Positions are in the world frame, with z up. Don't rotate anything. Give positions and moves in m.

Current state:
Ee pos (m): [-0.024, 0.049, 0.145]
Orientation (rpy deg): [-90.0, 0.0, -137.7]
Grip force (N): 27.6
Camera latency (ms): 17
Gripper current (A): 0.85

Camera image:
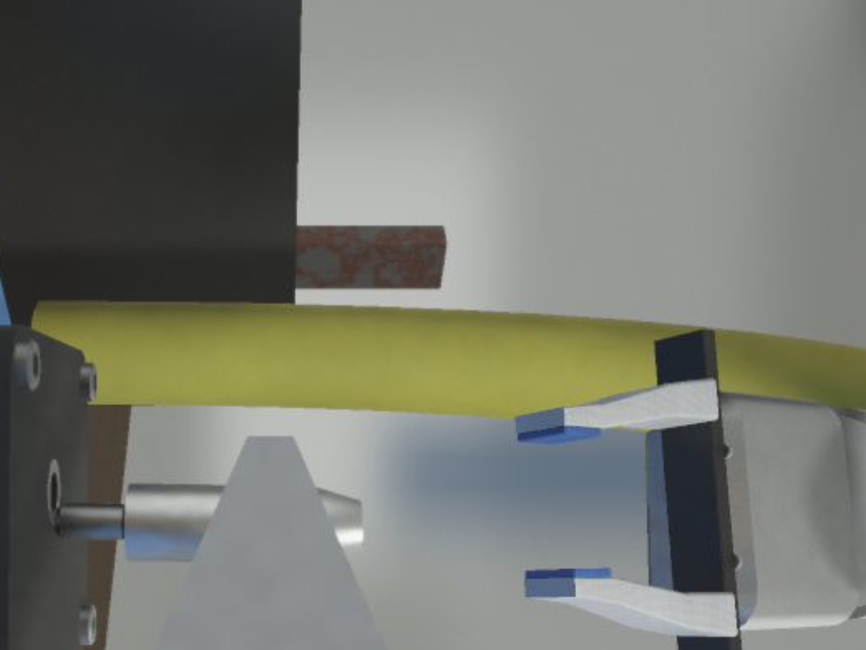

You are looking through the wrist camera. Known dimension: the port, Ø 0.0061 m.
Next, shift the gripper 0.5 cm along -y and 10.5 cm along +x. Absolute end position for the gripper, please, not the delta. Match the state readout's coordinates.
[0.081, 0.044, 0.145]
